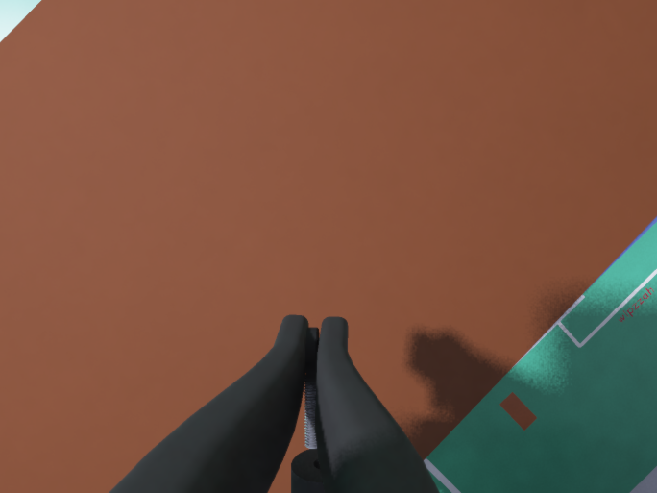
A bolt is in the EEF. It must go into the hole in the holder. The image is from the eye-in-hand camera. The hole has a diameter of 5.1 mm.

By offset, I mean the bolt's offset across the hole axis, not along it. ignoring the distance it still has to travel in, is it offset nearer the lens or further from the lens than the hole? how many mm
nearer the lens, 2 mm
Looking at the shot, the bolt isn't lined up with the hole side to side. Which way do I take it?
Right
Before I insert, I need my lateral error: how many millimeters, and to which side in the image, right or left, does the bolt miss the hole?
3 mm, left
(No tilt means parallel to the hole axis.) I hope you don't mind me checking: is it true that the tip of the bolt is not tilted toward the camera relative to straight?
No
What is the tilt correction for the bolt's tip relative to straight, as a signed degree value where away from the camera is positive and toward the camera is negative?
+5°
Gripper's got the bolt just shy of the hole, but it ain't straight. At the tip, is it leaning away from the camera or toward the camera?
Toward
